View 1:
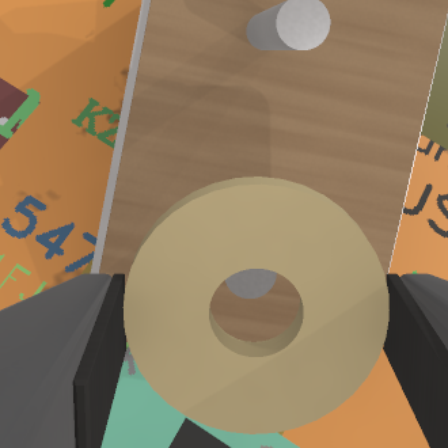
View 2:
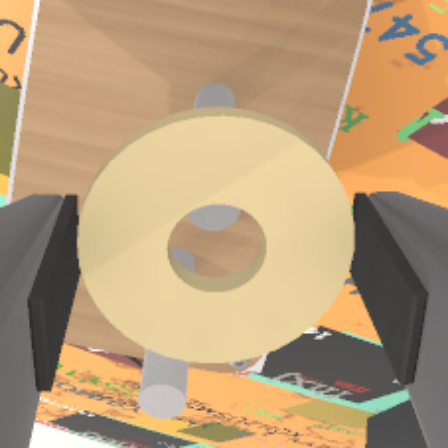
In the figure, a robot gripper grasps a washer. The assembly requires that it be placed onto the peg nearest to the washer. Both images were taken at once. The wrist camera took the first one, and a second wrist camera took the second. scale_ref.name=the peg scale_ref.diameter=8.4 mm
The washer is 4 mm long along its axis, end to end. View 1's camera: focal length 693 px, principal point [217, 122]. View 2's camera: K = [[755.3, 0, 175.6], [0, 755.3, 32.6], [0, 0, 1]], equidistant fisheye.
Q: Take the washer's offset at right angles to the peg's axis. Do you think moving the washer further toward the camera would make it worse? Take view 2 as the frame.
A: Yes
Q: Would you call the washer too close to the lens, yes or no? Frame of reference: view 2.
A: Yes
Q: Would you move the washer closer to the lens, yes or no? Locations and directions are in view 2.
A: No
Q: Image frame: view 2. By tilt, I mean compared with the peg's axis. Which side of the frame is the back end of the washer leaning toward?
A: Right
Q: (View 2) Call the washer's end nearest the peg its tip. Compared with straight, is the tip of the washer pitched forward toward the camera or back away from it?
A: The tip is pitched back away from the camera.
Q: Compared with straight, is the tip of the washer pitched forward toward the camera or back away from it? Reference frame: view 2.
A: The tip is pitched back away from the camera.
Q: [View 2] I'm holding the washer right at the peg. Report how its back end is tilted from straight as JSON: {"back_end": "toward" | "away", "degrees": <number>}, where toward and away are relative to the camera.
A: {"back_end": "toward", "degrees": 4}
